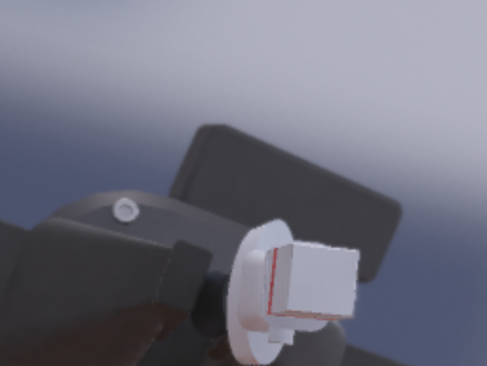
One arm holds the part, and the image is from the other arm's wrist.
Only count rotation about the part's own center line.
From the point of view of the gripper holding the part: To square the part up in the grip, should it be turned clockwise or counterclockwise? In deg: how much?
counterclockwise, 14.5 degrees
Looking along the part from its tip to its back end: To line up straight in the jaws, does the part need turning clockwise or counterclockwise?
clockwise
